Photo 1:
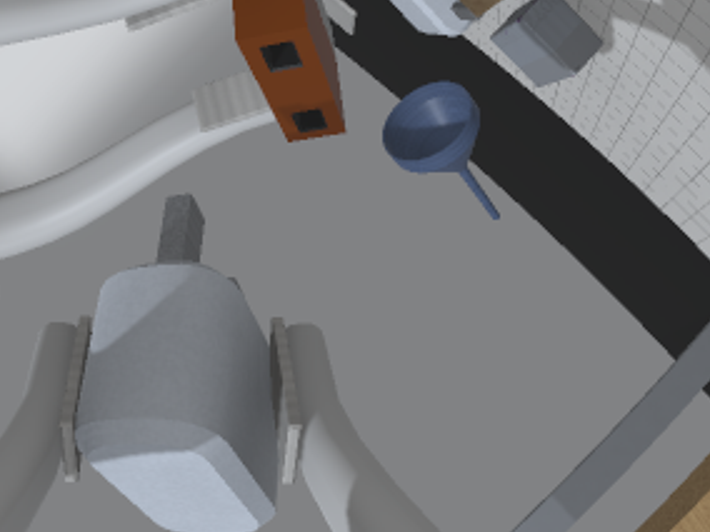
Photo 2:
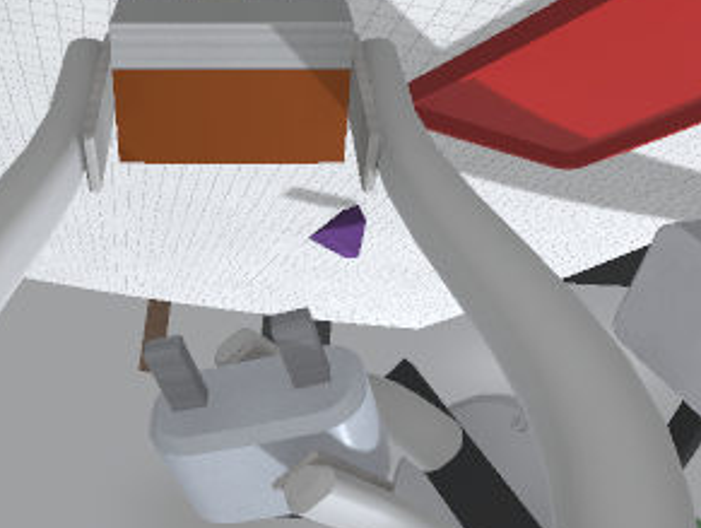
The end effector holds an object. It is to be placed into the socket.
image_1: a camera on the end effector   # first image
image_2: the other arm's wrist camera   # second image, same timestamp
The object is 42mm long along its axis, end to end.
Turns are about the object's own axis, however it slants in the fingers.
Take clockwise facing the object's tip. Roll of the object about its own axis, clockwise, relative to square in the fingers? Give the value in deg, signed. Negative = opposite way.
20

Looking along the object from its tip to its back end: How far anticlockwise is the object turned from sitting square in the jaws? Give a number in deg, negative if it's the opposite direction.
-20

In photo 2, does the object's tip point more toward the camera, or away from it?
Toward
